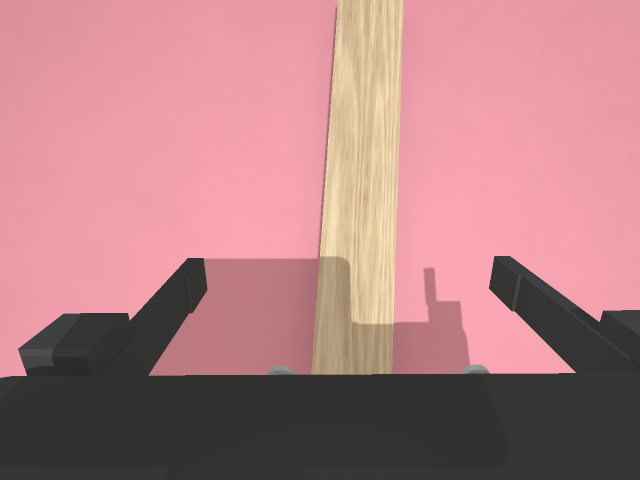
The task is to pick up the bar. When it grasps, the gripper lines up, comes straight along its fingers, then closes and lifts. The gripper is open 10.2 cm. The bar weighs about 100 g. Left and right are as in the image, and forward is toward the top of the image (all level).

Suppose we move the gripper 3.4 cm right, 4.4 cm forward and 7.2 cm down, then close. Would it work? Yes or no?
Yes

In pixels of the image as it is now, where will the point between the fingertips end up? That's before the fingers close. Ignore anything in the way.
(395, 209)

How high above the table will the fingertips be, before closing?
0.8 cm

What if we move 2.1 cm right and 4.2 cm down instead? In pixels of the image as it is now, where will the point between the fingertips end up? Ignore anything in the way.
(385, 281)

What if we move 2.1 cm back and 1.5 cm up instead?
(353, 337)

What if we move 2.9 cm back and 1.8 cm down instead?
(345, 350)

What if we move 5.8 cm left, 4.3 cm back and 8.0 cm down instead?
(234, 362)
